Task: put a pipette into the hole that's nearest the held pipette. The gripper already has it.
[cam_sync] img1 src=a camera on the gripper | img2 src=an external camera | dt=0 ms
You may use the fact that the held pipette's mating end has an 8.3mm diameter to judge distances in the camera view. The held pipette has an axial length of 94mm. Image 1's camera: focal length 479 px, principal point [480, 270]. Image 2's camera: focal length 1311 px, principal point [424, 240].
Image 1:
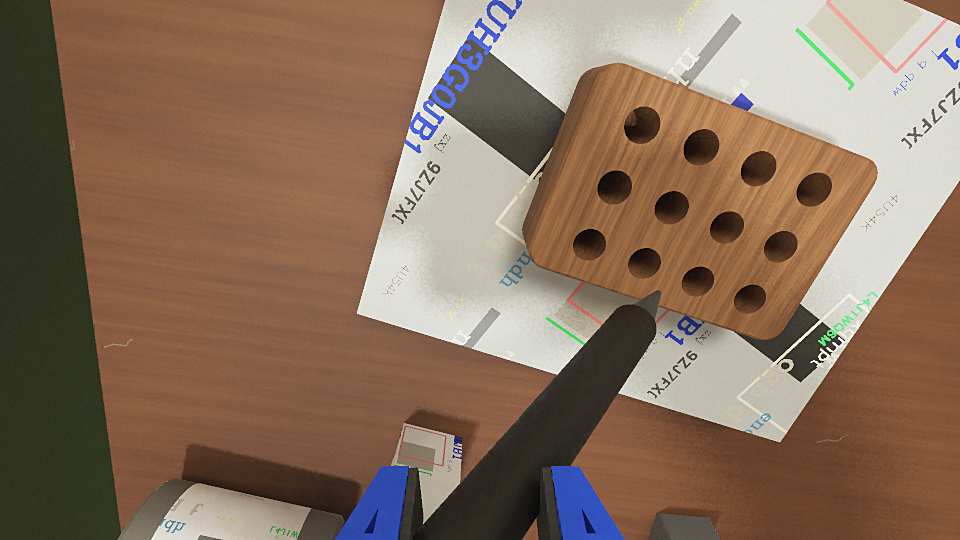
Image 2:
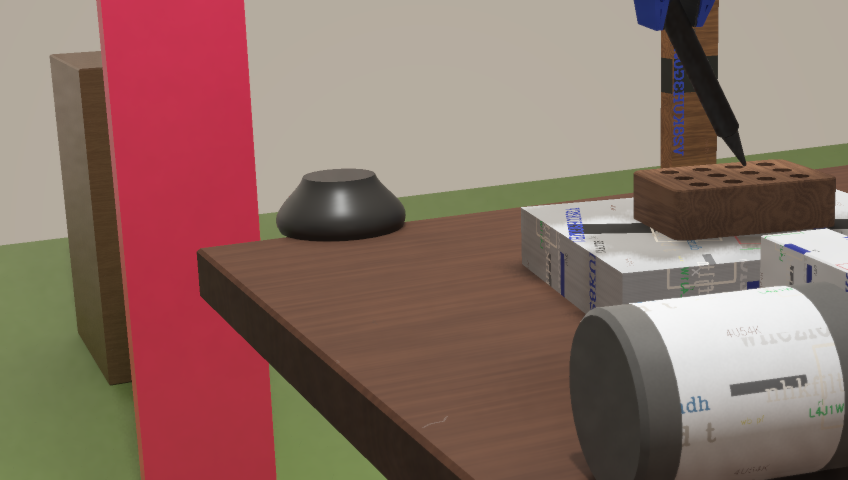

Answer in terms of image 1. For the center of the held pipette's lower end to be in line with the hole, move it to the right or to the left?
left
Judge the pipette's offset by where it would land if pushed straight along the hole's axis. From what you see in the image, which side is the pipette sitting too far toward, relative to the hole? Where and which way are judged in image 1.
The right
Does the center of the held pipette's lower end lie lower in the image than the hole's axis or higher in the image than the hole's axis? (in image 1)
lower
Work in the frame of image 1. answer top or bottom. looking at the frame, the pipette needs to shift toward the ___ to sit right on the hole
top
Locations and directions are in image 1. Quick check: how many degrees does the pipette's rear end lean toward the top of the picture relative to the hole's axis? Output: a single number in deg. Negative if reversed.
-2
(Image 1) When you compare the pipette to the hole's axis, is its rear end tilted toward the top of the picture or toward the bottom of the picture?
down
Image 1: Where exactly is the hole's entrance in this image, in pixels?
[644, 263]
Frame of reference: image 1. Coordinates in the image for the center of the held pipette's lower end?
[658, 293]
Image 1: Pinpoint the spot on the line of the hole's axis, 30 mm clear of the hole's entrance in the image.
[688, 308]
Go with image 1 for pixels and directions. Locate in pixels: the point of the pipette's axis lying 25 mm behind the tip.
[627, 332]
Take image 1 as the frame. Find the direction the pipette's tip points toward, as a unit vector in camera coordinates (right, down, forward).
[0.56, -0.32, 0.77]
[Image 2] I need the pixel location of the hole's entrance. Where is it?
[733, 181]
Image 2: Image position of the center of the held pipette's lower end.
[744, 165]
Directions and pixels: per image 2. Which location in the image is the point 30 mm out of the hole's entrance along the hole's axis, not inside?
[734, 115]
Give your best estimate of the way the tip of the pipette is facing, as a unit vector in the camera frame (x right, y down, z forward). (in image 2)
[0.48, 0.71, 0.51]
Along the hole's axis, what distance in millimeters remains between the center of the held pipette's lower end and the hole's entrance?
8 mm
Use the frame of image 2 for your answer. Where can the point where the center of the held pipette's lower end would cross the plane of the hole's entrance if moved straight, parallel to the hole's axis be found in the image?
[744, 182]
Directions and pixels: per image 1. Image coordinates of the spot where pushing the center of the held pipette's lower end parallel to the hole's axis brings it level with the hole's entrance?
[648, 282]
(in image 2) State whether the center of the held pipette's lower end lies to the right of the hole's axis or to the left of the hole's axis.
right
